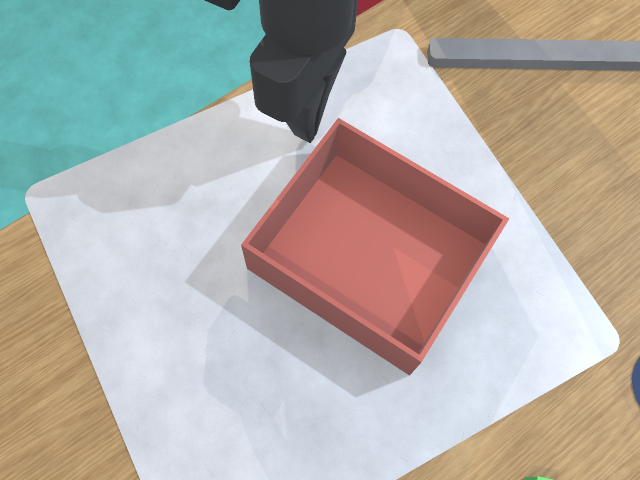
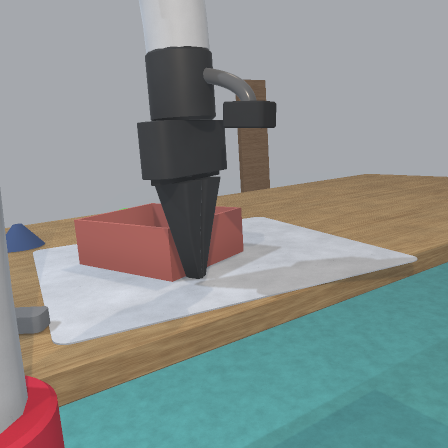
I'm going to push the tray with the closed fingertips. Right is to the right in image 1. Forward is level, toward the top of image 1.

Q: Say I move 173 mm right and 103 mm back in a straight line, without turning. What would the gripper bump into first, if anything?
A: The tray
